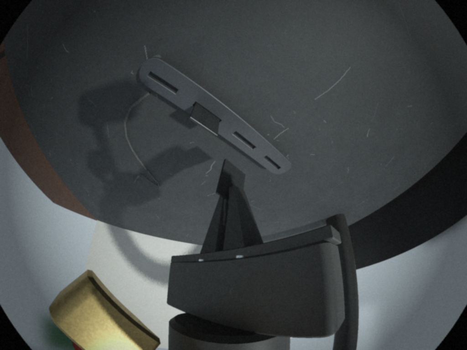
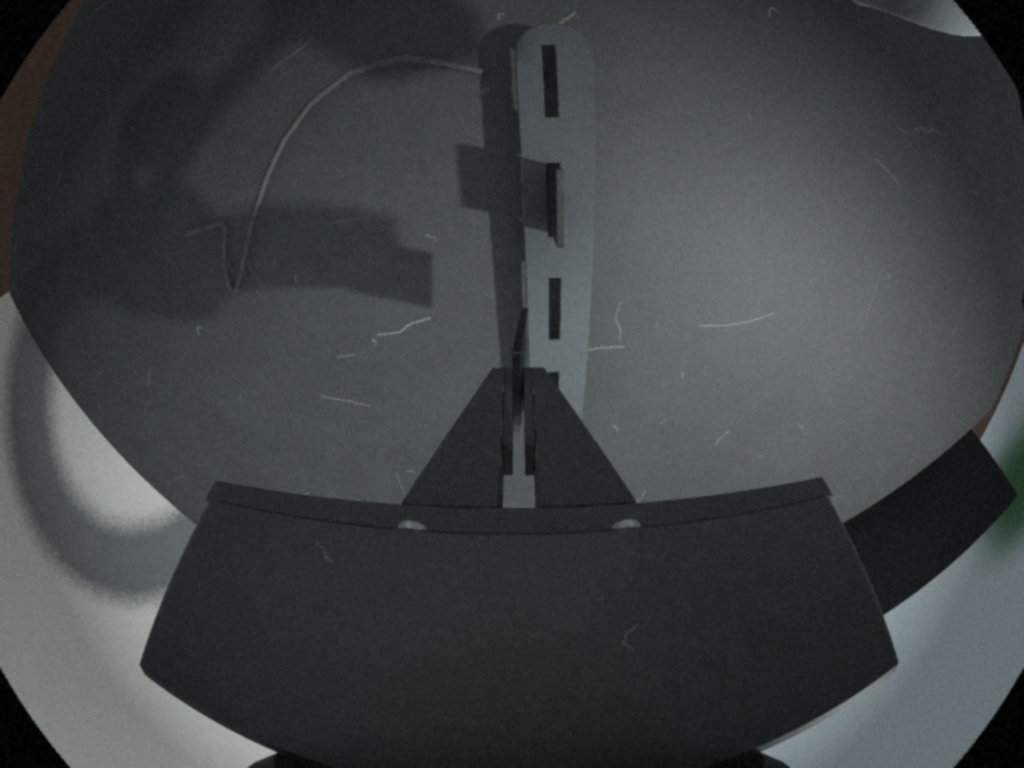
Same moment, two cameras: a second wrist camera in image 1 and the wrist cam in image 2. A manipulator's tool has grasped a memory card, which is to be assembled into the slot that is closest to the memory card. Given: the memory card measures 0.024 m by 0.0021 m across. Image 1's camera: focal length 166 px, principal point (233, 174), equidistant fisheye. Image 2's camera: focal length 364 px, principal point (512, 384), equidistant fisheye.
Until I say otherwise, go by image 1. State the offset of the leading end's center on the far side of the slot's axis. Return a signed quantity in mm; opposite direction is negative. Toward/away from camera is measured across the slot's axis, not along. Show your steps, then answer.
Image 1: leading end at (235, 167), slot at (244, 140)
Image 2: leading end at (524, 342), slot at (554, 310)
Let g be the gap along the axis, d the offset away from image 1's camera, and s the offset to the right in image 1
s ≈ -8.5 mm
In image 1 it looks 21.5 mm out along the axis: 0.66 g + 0.75 d + 0.03 s = 21.5
In image 2 it looks -11.7 mm across the axis (right is positive): -0.82 d + 0.57 s = -11.7
Solving: g = 23.5 mm, d = 8.4 mm
Answer: 8.4

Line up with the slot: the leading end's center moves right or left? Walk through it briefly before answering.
Leading end at (235, 167), slot at (244, 140)
Gap along the axis ≈ 23.6 mm
Pushed straight in, it lands at (235, 147)
Its miss has a component of 9.4 px left
Scale that way ≈ 1.1 px/mm
Offset = 9.4 / 1.1 = 8.5 mm
Answer: Right

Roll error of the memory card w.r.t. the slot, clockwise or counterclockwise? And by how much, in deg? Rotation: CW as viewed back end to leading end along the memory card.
Clockwise, 2°

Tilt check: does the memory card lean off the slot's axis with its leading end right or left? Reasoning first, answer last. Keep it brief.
Leading end at (235, 167)
30 mm back along its center line: (229, 198)
If it were straight, that would be at (234, 198)
The difference has a component of 5.5 px left
At about 1.37 px/mm, that's 5.5 / 1.37 = 4.0 mm
Its back end leans asin(4.0 / 30) = 8° that way, so its leading end points right
Answer: Right

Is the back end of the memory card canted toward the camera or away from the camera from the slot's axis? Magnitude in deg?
Toward, 1°
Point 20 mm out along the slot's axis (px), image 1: (245, 157)
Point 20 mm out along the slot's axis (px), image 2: (559, 335)
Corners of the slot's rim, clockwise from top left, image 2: (548, 278), (560, 278), (559, 339), (548, 339)
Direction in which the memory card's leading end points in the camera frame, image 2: [0.10, -0.52, 0.85]
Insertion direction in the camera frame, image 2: [0.01, -0.60, 0.80]
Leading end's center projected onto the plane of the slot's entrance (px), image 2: (523, 311)

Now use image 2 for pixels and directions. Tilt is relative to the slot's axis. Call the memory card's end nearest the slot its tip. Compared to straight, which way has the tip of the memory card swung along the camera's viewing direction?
Away from the camera

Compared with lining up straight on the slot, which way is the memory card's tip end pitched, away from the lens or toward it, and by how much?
Away from the lens, 7°
